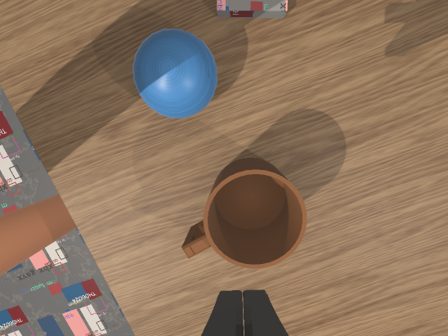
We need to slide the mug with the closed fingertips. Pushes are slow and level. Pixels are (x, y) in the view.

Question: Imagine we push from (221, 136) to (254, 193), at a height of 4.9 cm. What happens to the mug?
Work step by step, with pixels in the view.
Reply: In the view, it goes mostly down.
The center of mass is at (246, 207).
The push's line passes right of the center of mass.
Pushing down, right of the center of mass, turns it clockwise.
Answer: It slides, and turns clockwise by about 25° (seen from above).
